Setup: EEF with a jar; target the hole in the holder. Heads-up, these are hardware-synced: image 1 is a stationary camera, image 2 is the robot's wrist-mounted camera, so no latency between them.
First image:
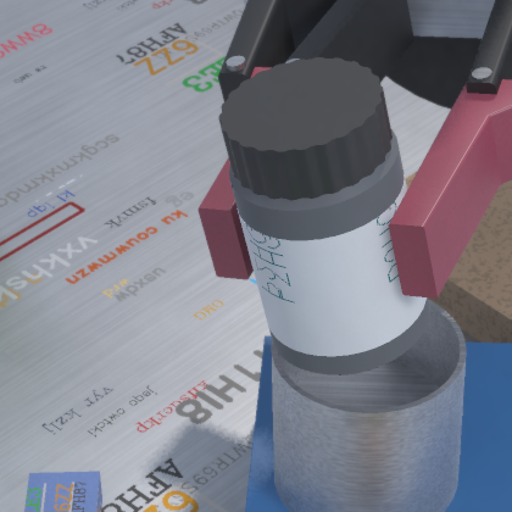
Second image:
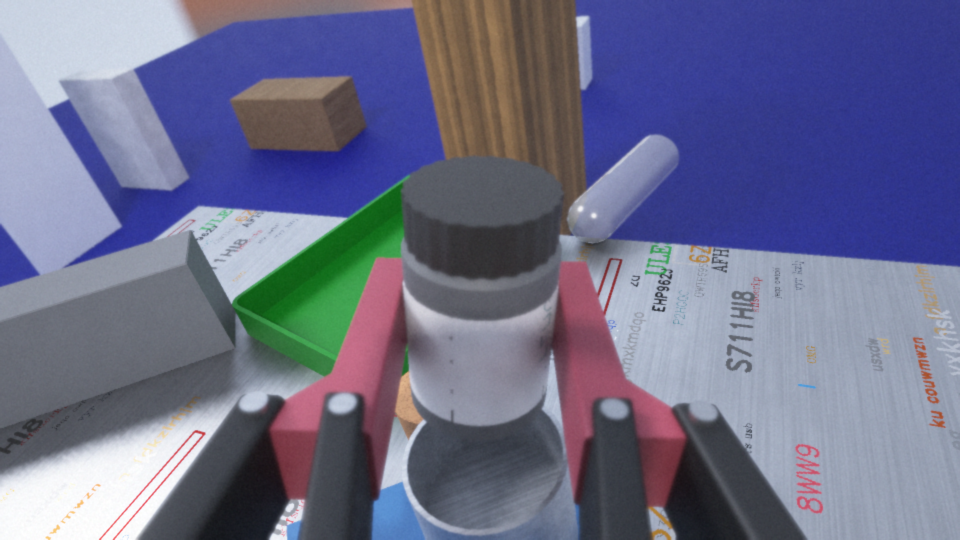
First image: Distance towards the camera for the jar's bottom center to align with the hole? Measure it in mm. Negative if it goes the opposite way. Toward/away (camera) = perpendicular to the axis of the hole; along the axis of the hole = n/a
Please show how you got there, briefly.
The first image: bottom at (352, 326), hole at (368, 346)
The second image: bottom at (478, 392), hole at (484, 454)
Let g be the gap along the axis, d the offset away from the first image's camera, and s the offset to the right in the first image
s ≈ -3.9 mm
In the first image it looks 4.3 mm out along the axis: 0.76 g + 0.65 d = 4.3
In the second image it looks 15.7 mm out along the axis: 0.59 g - 0.8 d - 0.1 s = 15.7
Solving: g = 13.5 mm, d = -9.2 mm
Answer: -9.2
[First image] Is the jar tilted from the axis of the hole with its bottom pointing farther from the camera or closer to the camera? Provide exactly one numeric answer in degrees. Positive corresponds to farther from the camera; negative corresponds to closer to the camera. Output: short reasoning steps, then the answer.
If it were straight, the jar would be seen about 50° from end-on
It's seen about 51° from end-on
Its tail end leans 51 - 50 = 1° farther from the camera, so its bottom points closer to the camera
Answer: -1
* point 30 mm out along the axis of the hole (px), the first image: (370, 244)
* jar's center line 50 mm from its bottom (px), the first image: (310, 144)
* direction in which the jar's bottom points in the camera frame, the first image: [0.18, 0.79, 0.58]
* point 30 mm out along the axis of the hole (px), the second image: (464, 378)
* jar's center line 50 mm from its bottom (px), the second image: (481, 230)
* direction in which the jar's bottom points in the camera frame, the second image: [-0.02, 0.83, 0.55]
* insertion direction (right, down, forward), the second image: [0.16, 0.79, 0.59]
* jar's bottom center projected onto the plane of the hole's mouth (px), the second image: (486, 424)
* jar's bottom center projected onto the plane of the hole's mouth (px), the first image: (351, 372)
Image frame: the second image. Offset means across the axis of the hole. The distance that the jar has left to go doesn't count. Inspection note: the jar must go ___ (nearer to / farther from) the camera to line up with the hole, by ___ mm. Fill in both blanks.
Nearer to, 9.5 mm
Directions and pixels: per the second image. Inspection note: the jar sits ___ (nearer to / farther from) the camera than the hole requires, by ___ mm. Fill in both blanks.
Farther from, 9.5 mm
